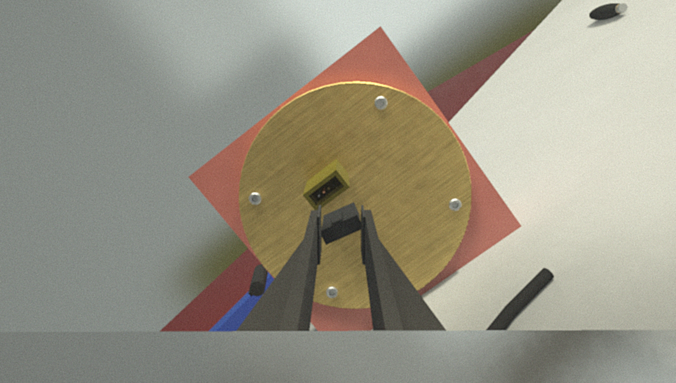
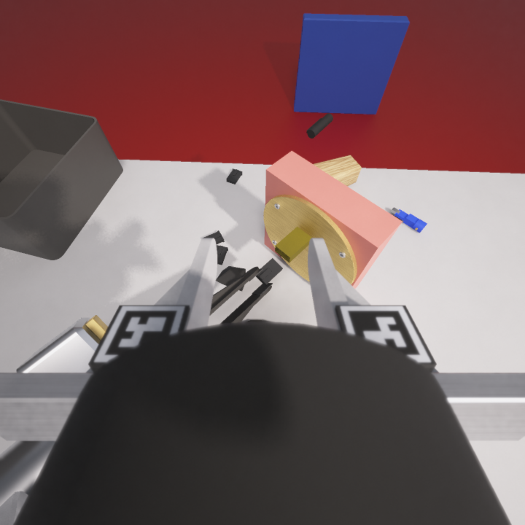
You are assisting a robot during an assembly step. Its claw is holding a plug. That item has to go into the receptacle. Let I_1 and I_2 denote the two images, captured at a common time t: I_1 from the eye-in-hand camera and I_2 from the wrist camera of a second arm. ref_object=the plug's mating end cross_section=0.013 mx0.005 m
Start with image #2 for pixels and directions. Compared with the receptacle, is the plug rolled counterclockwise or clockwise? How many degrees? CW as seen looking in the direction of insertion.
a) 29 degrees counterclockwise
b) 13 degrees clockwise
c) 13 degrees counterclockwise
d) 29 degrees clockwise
b
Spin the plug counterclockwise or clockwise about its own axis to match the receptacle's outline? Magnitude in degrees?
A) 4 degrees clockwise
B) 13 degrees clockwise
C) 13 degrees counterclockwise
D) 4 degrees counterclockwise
C
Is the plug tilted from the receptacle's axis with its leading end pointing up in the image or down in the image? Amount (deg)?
0 degrees
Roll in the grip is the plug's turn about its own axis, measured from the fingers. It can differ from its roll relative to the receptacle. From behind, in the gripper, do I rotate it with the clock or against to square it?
with
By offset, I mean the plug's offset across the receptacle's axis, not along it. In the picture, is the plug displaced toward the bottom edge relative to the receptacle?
Yes
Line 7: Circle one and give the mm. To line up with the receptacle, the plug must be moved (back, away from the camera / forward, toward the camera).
Forward, toward the camera, 9.5 mm
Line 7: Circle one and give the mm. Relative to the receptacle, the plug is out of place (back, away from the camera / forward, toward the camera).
Back, away from the camera, 9.5 mm
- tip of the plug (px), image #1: [341, 214]
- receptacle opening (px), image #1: [326, 191]
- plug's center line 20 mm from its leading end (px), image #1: [341, 229]
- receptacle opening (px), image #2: [282, 254]
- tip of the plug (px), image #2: [277, 263]
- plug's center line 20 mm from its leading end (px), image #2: [261, 278]
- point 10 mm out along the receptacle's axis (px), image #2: [274, 261]
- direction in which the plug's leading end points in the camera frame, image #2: [0.70, -0.62, 0.36]
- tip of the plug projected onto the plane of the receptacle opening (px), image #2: [281, 260]
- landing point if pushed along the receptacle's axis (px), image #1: [341, 210]
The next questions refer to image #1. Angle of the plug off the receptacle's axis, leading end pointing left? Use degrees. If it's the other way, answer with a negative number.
0
